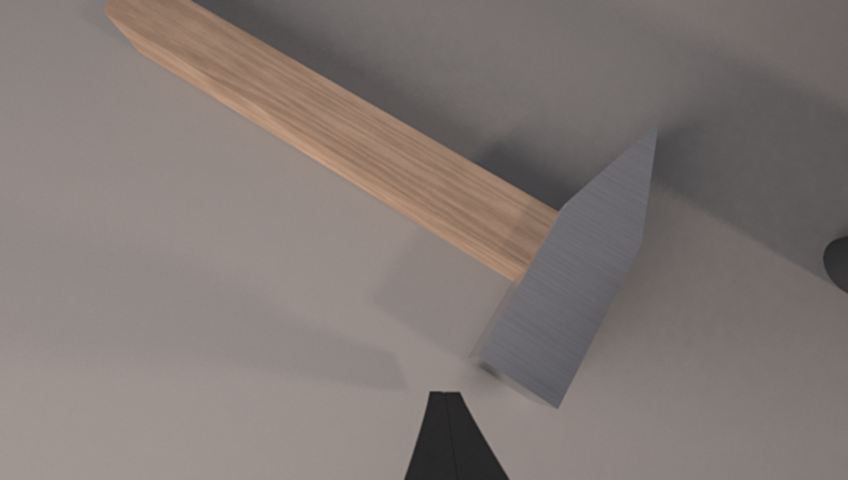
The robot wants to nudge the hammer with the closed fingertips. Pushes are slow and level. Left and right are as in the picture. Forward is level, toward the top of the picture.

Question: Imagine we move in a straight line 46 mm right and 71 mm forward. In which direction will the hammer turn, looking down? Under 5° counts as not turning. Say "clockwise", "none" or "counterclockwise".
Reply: none

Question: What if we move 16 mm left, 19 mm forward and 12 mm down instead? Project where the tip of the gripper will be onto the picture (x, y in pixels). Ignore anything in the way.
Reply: [403, 351]

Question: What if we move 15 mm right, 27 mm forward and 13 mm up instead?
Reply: [487, 324]

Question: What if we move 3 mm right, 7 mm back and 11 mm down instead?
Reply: [451, 422]

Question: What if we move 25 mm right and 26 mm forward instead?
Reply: [509, 332]

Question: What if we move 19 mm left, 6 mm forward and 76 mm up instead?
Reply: [366, 407]
